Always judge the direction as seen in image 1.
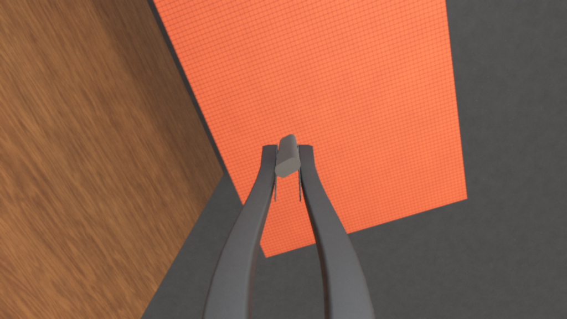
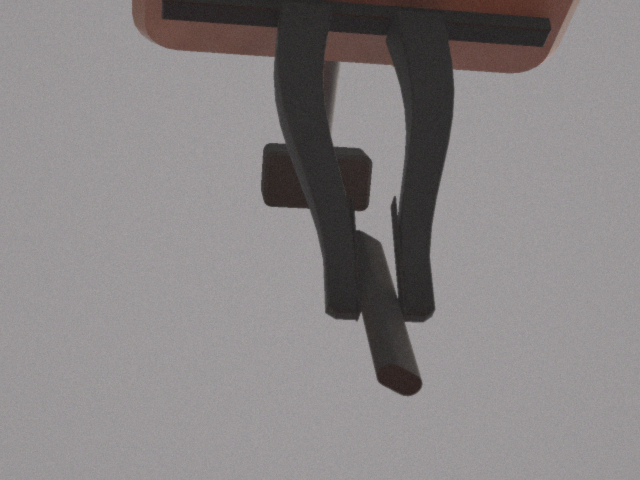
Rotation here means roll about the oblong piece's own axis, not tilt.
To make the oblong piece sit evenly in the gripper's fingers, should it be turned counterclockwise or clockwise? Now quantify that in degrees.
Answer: 29° clockwise

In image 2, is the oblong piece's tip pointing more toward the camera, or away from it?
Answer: toward
